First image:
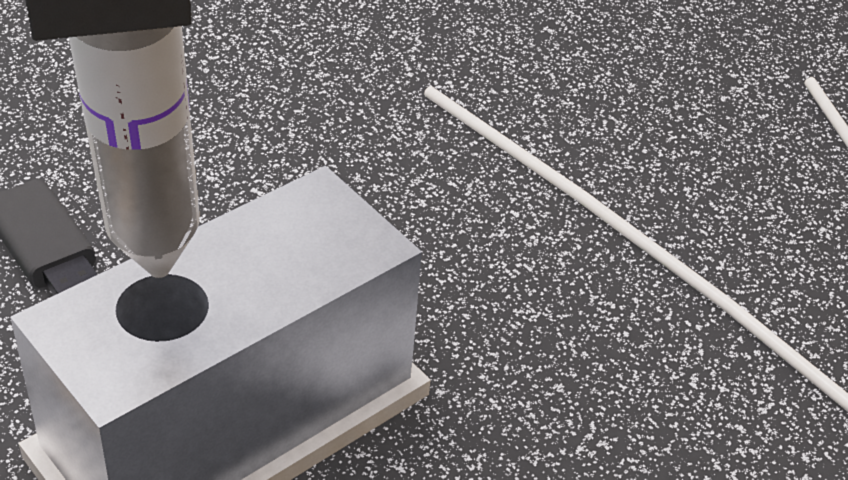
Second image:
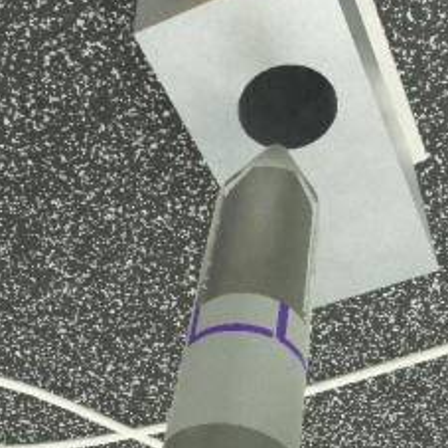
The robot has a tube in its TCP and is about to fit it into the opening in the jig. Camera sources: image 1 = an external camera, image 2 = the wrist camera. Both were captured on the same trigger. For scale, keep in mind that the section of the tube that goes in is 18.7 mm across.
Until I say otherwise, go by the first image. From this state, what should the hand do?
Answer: Tilt the tube's rear end 8 degrees away from the camera, pivoting on its tip. Shift the tube 3 mm away from the camera. Then guide it straight in.
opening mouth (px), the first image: [162, 307]
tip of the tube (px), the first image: [159, 268]
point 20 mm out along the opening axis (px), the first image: [155, 241]
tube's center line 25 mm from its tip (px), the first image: [148, 192]
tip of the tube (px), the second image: [276, 154]
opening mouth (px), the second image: [287, 108]
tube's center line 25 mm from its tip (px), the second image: [263, 239]
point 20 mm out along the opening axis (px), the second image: [293, 170]
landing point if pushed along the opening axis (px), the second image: [273, 109]
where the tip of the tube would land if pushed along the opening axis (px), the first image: [164, 316]
